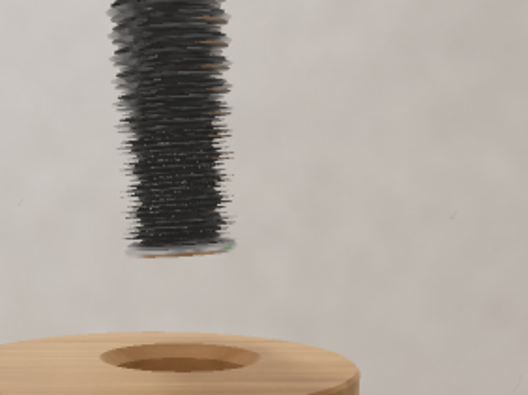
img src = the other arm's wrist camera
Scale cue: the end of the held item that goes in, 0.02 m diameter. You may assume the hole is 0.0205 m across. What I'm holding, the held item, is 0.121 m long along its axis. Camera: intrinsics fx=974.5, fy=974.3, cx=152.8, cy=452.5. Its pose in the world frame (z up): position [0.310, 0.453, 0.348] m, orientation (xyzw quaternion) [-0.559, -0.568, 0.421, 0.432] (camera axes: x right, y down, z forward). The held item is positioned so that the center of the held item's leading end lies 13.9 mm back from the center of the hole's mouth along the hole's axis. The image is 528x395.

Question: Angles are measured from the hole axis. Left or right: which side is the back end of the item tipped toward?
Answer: Left
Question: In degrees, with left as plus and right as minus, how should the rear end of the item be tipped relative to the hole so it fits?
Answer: -3°
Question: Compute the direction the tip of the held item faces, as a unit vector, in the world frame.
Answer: [0.01, 0.08, -1.00]
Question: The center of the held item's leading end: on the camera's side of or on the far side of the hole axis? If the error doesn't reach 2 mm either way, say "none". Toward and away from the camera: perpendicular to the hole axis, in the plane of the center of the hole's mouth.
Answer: Far side
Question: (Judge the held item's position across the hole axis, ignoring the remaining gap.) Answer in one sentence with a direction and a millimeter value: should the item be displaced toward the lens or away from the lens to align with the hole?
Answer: It should be displaced 20.0 mm toward the lens.
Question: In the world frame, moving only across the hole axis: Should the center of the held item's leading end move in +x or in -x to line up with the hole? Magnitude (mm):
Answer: 20.0 mm +x
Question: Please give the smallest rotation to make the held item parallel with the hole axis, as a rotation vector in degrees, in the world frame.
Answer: [-3, 1, 0]
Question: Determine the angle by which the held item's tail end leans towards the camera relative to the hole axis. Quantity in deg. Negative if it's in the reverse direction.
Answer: -1
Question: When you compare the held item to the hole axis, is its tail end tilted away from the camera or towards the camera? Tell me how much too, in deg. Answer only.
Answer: 1° away
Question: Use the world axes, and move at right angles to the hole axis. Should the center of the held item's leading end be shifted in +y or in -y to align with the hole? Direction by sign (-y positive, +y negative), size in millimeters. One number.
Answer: 0.4
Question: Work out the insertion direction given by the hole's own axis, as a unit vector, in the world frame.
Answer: [0.00, 0.02, -1.00]
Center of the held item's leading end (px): [180, 253]
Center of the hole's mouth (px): [180, 356]
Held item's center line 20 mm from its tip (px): [174, 127]
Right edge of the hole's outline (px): [248, 356]
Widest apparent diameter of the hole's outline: 135 px
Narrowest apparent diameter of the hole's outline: 24 px
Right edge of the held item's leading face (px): [234, 250]
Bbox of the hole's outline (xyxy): [113, 345, 248, 369]
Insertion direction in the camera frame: [0.00, 0.96, 0.27]
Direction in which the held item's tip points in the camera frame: [0.06, 0.96, 0.26]
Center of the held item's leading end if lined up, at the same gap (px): [181, 263]
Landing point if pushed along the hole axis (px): [179, 335]
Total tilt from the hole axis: 3°
